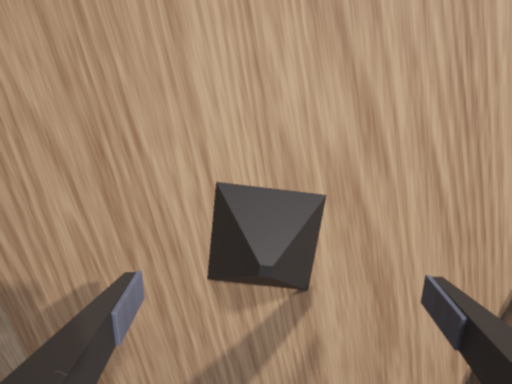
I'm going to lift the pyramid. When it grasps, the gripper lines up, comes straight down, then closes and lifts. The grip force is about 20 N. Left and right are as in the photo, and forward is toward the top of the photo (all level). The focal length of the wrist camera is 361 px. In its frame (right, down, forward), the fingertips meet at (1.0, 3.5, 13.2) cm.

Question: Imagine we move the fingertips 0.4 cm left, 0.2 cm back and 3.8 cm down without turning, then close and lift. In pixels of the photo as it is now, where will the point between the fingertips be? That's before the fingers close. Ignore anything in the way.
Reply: (268, 244)

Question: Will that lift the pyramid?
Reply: No

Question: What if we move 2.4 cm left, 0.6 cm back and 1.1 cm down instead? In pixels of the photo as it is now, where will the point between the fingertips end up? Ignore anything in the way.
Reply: (219, 284)

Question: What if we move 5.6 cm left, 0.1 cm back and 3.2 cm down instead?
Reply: (154, 249)

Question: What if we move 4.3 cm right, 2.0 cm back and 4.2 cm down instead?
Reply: (363, 275)

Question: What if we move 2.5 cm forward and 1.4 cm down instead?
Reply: (281, 209)

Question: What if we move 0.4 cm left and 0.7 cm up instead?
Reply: (273, 297)

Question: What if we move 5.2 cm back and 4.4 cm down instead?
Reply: (275, 326)

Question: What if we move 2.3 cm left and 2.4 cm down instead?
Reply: (225, 254)

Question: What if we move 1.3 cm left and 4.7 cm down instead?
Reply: (249, 233)
